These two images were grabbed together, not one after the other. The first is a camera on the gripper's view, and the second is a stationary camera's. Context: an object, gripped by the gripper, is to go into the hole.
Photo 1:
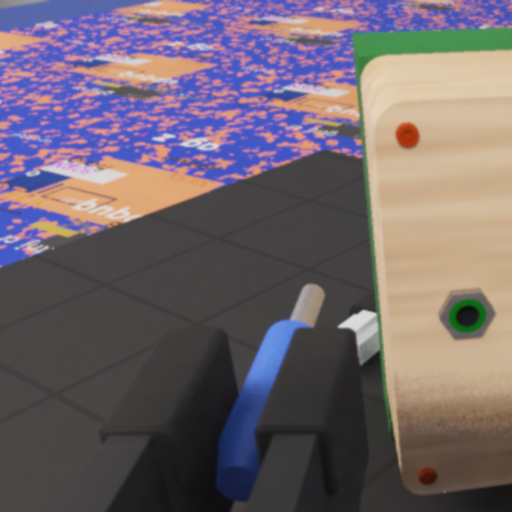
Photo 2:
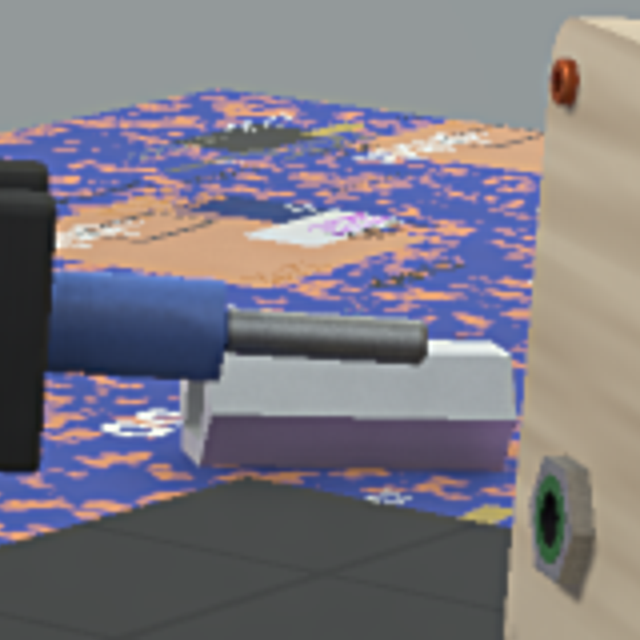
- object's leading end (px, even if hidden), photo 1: (313, 292)
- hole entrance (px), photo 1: (467, 316)
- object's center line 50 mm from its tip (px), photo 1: (244, 472)
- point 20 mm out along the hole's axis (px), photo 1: (487, 370)
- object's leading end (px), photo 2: (426, 342)
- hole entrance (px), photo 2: (550, 519)
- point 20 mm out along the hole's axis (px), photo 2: (317, 516)
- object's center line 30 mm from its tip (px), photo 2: (84, 323)
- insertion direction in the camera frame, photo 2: [0.96, 0.03, 0.27]
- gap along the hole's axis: 2.7 mm
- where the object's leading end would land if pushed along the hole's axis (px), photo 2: (455, 343)
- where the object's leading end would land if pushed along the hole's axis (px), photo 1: (313, 286)
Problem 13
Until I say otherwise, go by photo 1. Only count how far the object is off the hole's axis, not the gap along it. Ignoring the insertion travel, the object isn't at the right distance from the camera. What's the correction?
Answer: Move it farther from the camera.
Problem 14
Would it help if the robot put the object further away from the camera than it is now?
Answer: Yes
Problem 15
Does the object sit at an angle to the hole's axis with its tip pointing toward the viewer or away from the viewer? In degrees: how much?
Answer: away, 1°
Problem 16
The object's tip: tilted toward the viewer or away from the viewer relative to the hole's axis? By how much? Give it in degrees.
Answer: away, 1°
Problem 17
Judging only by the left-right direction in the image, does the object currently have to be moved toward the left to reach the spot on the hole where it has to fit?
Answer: No
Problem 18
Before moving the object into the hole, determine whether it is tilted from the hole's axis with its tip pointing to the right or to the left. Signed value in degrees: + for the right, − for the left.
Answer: 11
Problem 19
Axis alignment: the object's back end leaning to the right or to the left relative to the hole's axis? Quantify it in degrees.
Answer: left, 11°
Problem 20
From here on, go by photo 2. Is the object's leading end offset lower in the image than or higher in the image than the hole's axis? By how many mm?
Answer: higher, 14.7 mm
